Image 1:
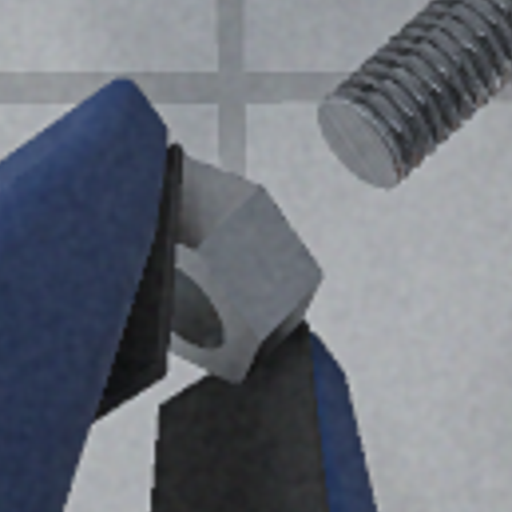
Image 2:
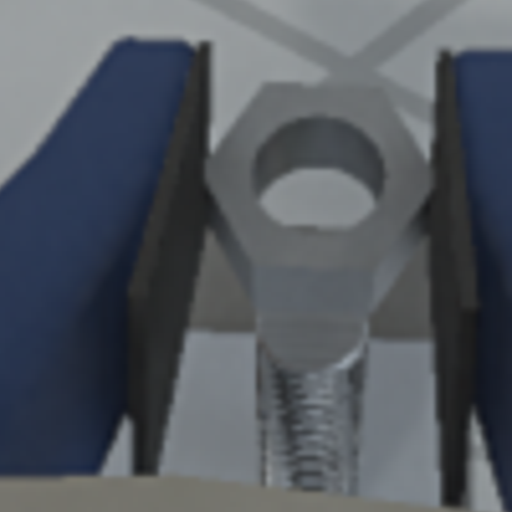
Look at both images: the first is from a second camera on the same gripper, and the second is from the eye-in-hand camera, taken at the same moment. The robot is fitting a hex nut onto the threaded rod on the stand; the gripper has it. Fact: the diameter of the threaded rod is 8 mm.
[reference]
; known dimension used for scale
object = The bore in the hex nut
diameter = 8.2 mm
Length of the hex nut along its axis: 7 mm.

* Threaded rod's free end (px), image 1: (356, 146)
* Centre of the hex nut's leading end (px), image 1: (242, 237)
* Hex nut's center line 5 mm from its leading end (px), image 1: (194, 284)
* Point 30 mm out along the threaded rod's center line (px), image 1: (33, 441)
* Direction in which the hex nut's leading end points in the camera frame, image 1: [0.67, -0.67, 0.32]
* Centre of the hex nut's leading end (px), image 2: (317, 223)
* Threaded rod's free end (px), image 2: (311, 324)
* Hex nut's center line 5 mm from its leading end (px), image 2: (318, 187)
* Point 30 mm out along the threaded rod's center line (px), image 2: (318, 38)
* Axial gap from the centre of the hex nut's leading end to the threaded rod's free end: 9.8 mm
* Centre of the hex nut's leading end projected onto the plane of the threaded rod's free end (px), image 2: (315, 304)
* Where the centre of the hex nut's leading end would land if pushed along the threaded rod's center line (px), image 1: (343, 145)

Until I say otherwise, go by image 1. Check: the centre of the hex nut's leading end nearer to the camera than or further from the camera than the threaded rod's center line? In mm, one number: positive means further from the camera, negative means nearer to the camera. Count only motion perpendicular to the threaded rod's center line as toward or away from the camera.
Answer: 1.5

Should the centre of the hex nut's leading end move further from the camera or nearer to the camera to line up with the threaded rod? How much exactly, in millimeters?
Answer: 1.5 mm nearer

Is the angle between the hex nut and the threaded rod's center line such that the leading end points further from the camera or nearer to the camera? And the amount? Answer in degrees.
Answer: 8° further

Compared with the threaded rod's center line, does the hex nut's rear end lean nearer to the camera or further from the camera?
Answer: Nearer

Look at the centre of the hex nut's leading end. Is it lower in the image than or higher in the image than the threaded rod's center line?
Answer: Higher

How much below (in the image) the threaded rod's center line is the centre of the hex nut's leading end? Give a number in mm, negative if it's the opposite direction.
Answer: -0.6

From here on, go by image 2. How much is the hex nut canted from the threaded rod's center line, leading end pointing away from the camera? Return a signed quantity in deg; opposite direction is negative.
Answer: 8

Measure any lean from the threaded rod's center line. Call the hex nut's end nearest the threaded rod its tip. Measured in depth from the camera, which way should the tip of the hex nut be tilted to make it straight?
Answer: Toward the camera

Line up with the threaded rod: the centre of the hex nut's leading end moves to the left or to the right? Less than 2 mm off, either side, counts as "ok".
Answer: ok

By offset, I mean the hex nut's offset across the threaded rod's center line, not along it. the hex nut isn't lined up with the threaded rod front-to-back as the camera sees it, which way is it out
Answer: back, away from the camera

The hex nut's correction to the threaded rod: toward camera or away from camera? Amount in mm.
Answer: Toward camera, 1.7 mm.
